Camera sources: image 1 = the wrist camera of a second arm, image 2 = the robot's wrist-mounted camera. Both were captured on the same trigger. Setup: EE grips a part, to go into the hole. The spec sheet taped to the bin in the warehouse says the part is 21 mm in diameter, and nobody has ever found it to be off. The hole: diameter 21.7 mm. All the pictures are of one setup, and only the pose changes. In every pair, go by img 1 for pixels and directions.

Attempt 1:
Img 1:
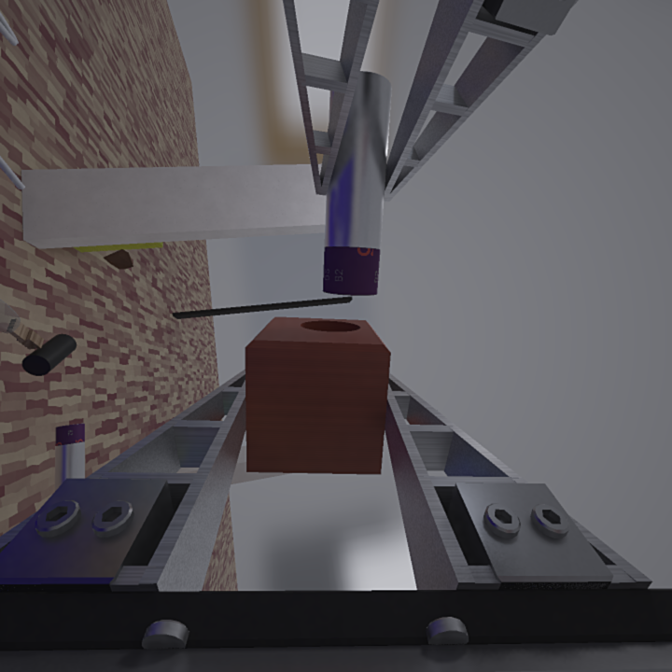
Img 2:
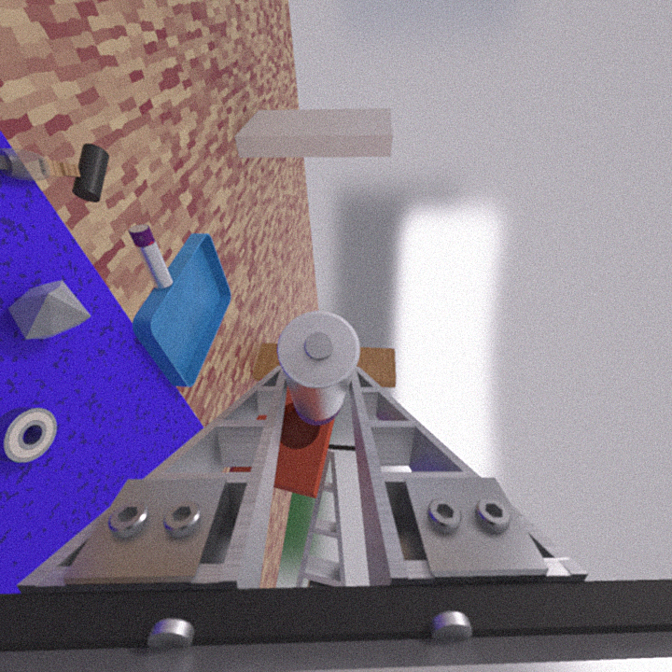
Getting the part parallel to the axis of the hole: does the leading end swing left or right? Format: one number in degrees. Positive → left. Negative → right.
0.0
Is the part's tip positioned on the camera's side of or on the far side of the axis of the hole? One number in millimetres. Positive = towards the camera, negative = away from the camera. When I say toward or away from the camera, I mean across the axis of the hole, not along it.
-11.2

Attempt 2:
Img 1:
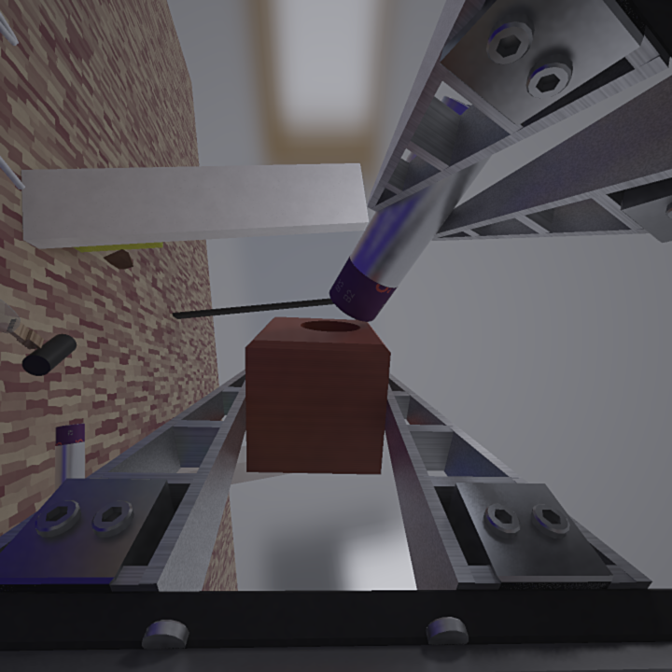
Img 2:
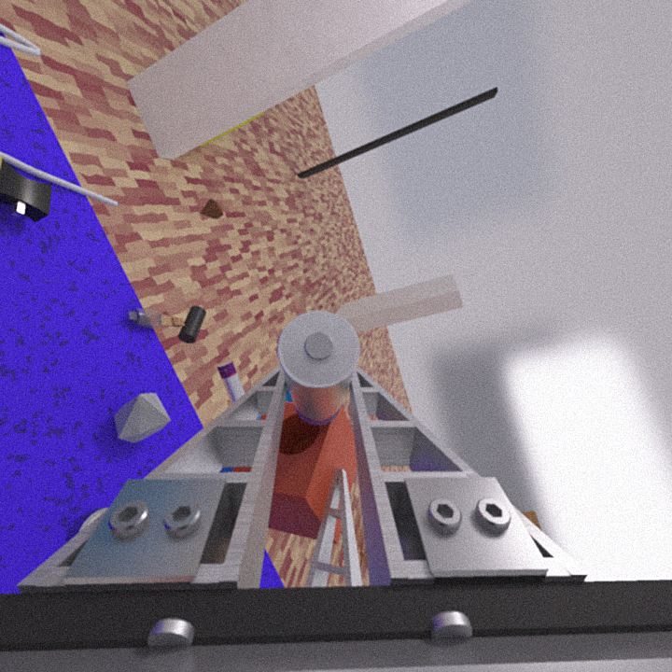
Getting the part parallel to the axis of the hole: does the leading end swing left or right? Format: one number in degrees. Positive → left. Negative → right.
-26.0
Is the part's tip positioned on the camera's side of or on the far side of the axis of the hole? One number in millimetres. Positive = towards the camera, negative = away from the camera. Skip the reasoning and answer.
-13.2

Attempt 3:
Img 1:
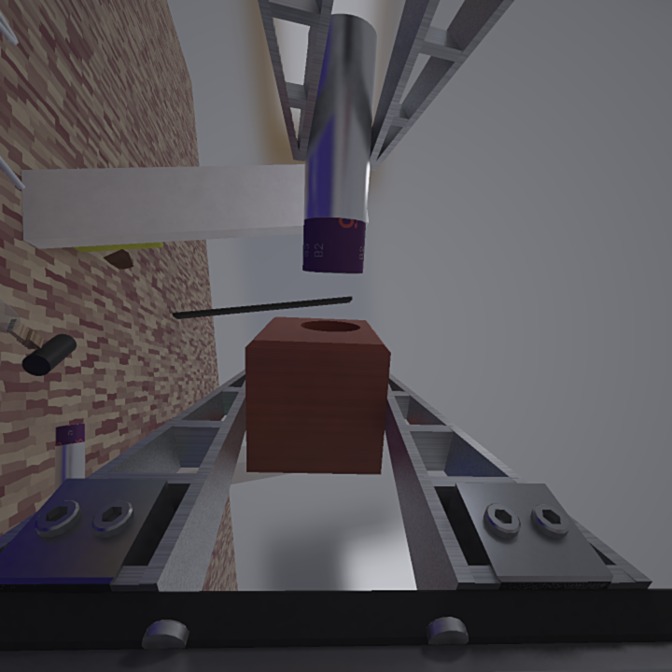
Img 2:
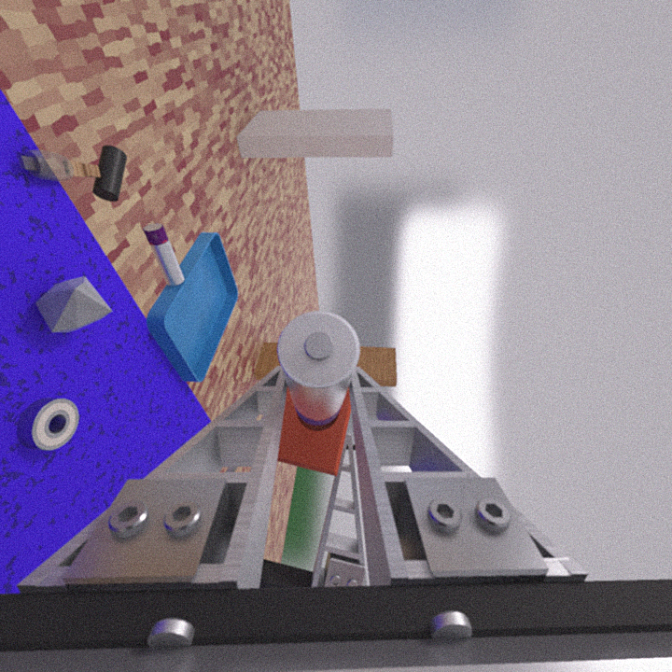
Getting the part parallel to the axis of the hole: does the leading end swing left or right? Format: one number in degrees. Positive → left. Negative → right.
0.0
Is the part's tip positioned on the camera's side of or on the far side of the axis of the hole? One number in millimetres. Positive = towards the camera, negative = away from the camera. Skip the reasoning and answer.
0.0

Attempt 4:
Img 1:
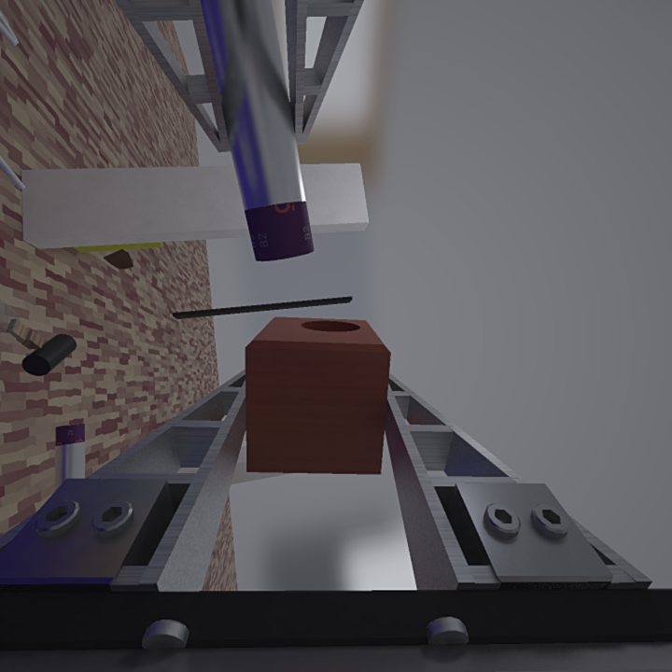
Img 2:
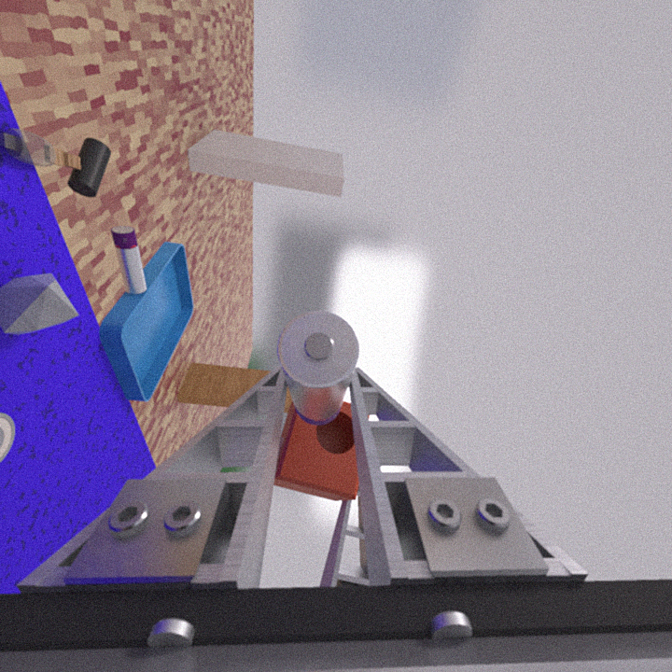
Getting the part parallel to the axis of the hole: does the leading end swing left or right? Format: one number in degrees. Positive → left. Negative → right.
11.6
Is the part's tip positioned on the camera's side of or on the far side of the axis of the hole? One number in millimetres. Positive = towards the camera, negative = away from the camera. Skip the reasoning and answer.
-5.3

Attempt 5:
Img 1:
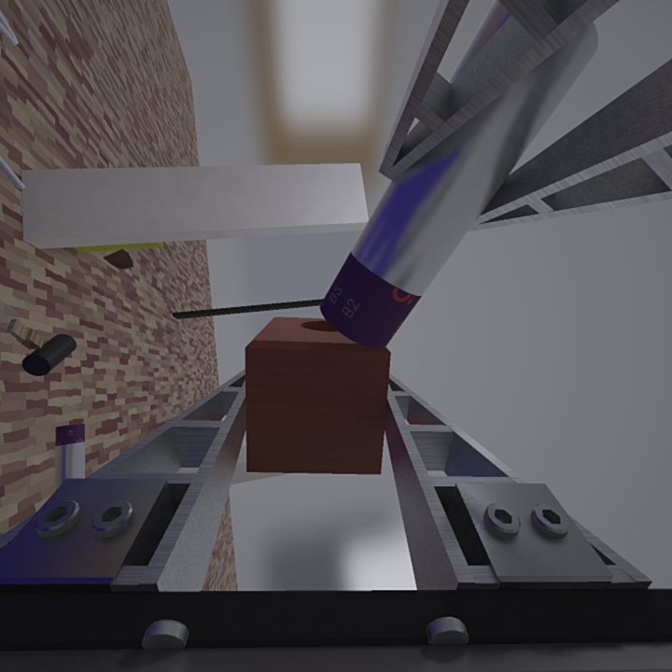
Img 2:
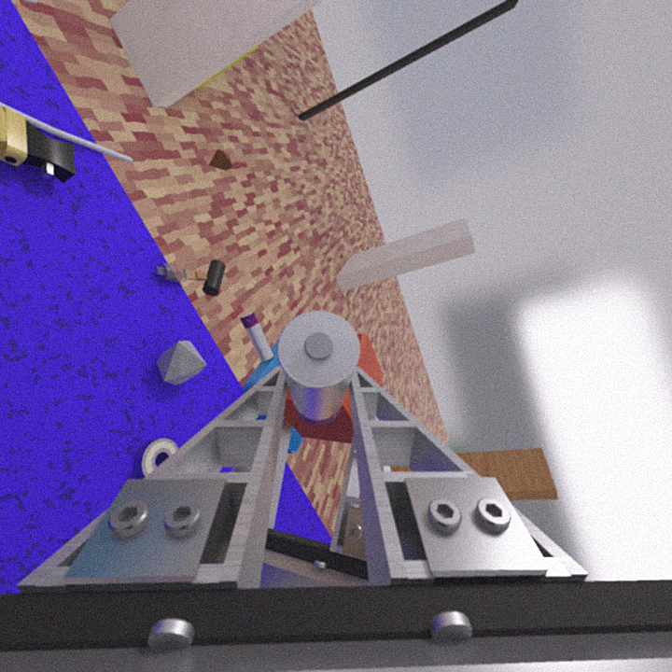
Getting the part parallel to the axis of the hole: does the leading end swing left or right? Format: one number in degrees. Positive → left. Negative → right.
-26.8
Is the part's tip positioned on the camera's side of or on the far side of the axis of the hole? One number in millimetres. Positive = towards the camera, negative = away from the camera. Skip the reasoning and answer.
28.6
